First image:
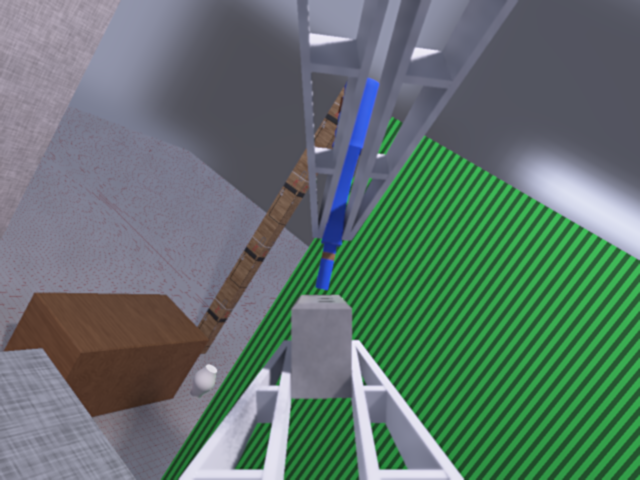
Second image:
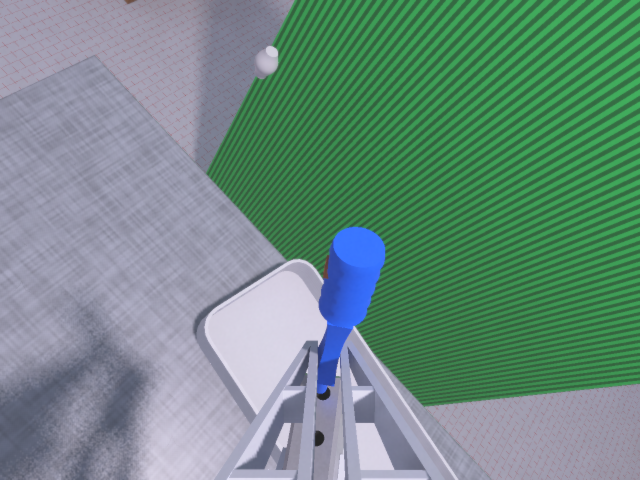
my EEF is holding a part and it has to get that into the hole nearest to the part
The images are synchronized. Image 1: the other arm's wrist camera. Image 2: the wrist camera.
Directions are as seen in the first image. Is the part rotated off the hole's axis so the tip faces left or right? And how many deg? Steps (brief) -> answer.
Tip at (321, 288)
50 mm back along its center line: (354, 126)
If it were straight, that would be at (321, 122)
The difference has a component of 33.9 px right
At about 3.3 px/mm, that's 33.9 / 3.3 = 10.3 mm
Its rear end leans asin(10.3 / 50) = 12° that way, so its tip points left
=> left, 12°
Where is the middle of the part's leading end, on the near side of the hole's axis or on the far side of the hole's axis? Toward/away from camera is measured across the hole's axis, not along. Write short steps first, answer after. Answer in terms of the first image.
The first image: tip at (321, 288), hole at (324, 295)
The second image: tip at (320, 387), hole at (323, 393)
Let g be the gap along the axis, d the offset away from the first image's camera, and s the offset to the right in the first image
s ≈ -0.8 mm
In the first image it looks 2.1 mm out along the axis: 1.0 g + 0.05 d = 2.1
In the second image it looks 1.7 mm out along the axis: 0.43 g + 0.85 d - 0.29 s = 1.7
Solving: g = 2.1 mm, d = 0.7 mm
=> far side
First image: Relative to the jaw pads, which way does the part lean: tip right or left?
left
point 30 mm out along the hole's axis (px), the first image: (324, 194)
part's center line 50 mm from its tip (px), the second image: (348, 287)
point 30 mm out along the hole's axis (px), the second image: (313, 339)
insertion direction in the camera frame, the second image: [0.08, 0.67, 0.74]
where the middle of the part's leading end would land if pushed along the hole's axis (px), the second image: (320, 390)
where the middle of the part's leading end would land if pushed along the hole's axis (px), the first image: (321, 295)
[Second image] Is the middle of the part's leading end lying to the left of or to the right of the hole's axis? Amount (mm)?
left, 0.6 mm
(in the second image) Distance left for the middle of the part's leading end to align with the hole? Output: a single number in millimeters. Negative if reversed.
-0.6
